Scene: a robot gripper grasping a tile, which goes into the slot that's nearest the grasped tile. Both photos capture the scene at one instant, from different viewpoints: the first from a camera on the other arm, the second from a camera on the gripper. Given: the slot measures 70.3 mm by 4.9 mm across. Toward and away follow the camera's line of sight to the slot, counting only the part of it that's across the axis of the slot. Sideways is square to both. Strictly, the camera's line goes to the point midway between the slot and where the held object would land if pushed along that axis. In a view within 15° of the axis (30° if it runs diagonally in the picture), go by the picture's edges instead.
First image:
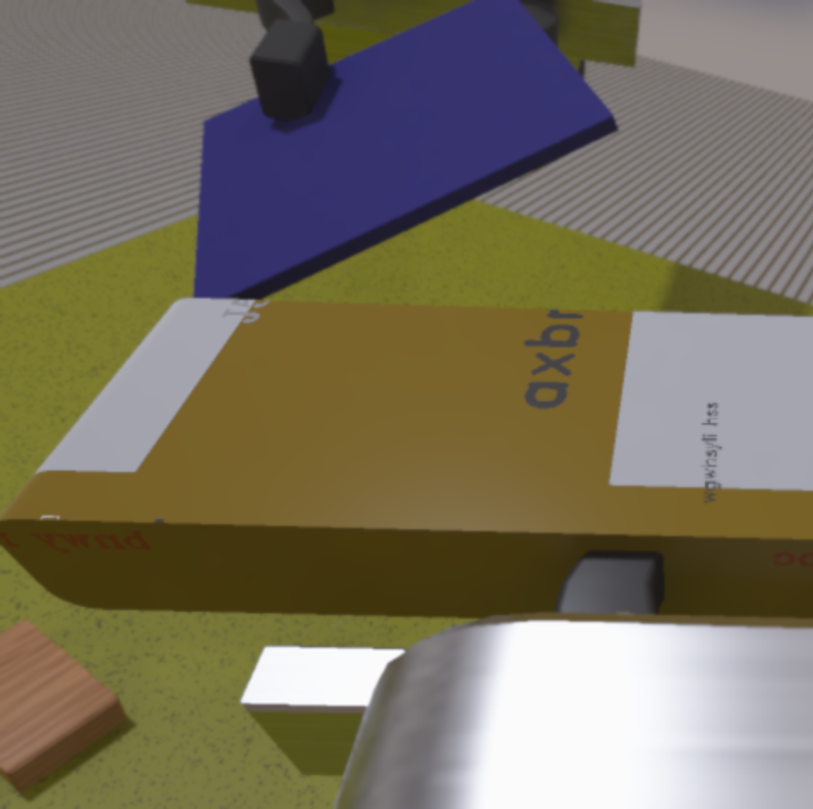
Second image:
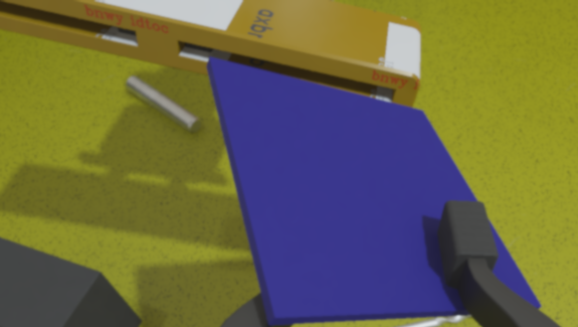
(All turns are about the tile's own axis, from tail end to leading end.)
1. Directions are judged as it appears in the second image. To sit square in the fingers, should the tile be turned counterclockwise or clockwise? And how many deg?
26° counterclockwise

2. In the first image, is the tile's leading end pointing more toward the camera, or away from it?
Toward

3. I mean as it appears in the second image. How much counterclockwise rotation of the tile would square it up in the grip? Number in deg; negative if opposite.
26

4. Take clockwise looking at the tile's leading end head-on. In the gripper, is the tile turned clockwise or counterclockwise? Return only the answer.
Counterclockwise

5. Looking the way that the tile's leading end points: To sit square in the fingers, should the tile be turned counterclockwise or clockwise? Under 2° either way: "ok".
Counterclockwise
